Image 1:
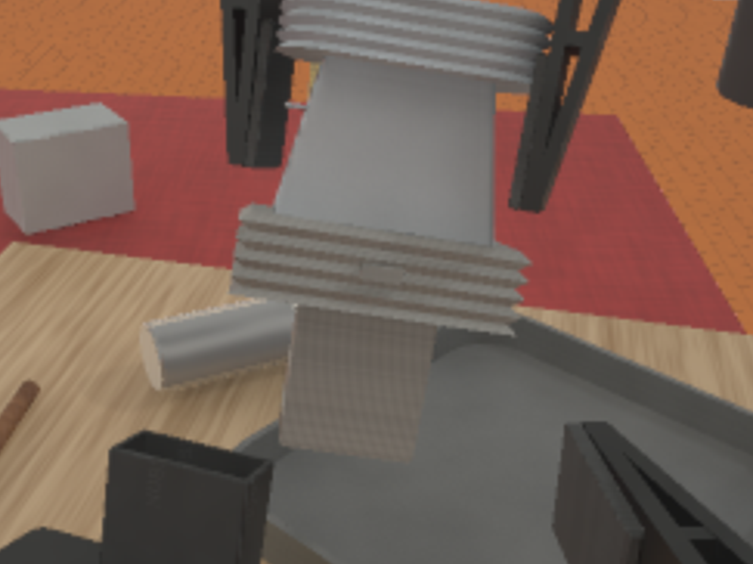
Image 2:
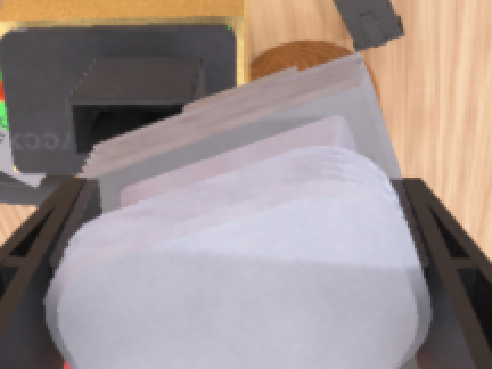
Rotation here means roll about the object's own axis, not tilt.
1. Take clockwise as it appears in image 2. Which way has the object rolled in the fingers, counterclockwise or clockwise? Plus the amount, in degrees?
20.1° counterclockwise
